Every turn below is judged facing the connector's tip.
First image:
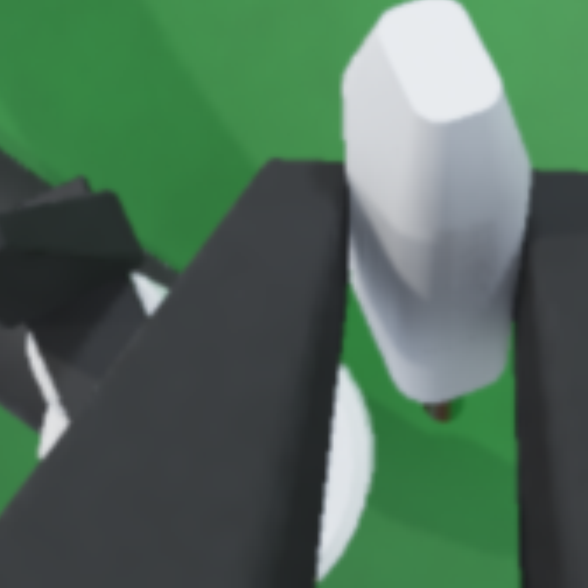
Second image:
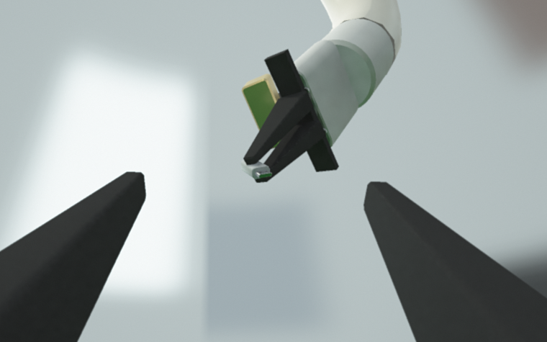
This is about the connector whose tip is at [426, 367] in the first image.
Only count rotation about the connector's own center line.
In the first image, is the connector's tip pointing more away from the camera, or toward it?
Away

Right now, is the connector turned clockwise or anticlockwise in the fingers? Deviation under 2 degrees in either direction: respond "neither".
Clockwise

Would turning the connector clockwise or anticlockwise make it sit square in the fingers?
Anticlockwise
